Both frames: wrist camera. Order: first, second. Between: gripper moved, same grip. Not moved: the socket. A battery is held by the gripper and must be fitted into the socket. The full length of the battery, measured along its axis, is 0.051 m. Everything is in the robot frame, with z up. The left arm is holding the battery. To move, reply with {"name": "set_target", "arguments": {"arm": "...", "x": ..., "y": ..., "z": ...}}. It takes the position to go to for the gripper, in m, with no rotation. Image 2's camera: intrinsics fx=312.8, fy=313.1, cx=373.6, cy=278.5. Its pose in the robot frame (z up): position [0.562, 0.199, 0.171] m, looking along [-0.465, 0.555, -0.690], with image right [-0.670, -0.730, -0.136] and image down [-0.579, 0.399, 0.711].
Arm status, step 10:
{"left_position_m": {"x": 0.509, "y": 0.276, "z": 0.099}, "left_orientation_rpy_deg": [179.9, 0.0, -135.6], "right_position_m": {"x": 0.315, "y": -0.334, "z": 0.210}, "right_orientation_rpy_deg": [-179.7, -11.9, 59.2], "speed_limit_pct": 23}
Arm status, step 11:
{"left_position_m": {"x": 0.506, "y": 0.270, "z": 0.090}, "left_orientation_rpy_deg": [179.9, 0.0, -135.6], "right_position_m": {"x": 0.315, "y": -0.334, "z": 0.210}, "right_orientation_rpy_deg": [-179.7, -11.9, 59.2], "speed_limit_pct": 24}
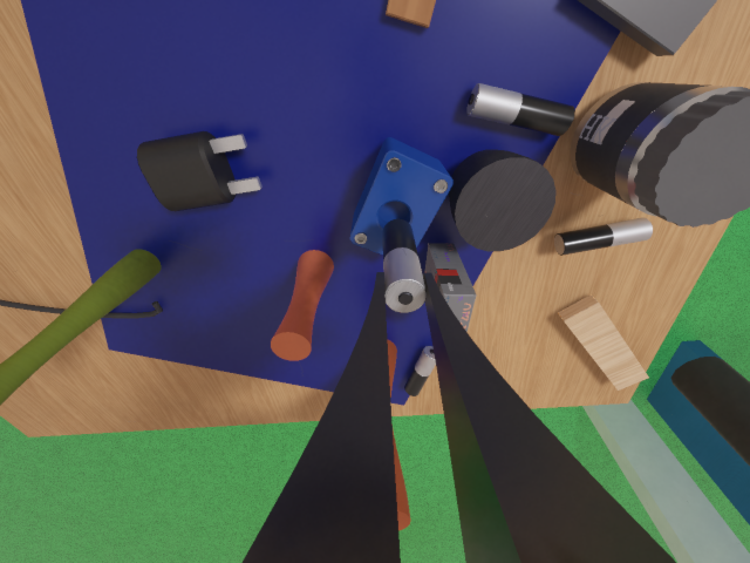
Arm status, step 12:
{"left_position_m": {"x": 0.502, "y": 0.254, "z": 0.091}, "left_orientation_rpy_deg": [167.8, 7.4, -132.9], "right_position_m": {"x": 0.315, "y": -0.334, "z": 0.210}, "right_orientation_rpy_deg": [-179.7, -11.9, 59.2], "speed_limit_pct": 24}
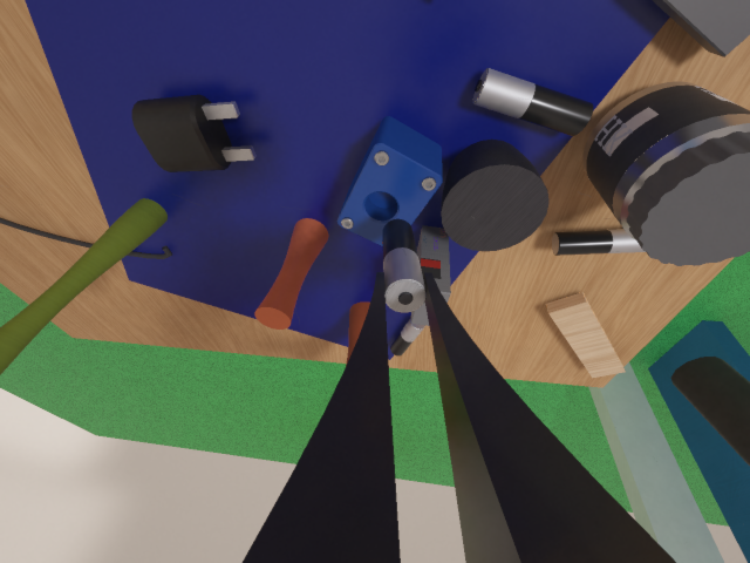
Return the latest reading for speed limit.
24%
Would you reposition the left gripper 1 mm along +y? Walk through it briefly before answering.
Now at {"x": 0.502, "y": 0.254, "z": 0.091}
Move by {"x": 0.000, "y": 0.001, "z": 0.000}
x: 0.502 + 0.000 = 0.502
y: 0.254 + 0.001 = 0.255
z: 0.091 + 0.000 = 0.091
So: {"name": "set_target", "arguments": {"arm": "left", "x": 0.502, "y": 0.255, "z": 0.091}}
